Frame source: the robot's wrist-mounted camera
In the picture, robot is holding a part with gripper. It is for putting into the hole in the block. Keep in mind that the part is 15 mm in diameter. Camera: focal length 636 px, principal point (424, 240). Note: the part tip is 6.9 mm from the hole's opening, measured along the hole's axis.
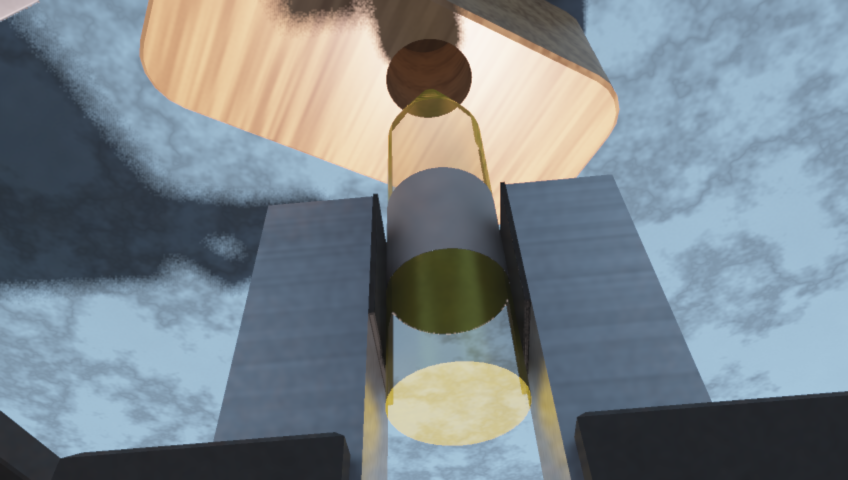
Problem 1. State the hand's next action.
It's lined up and straight, so push it straight in.
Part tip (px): (430, 98)
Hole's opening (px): (429, 80)
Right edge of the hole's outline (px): (472, 75)
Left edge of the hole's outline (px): (386, 84)
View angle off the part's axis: 29°
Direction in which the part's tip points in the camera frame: [-0.04, -0.66, 0.75]
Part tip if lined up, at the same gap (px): (430, 98)
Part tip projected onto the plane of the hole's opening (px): (429, 80)
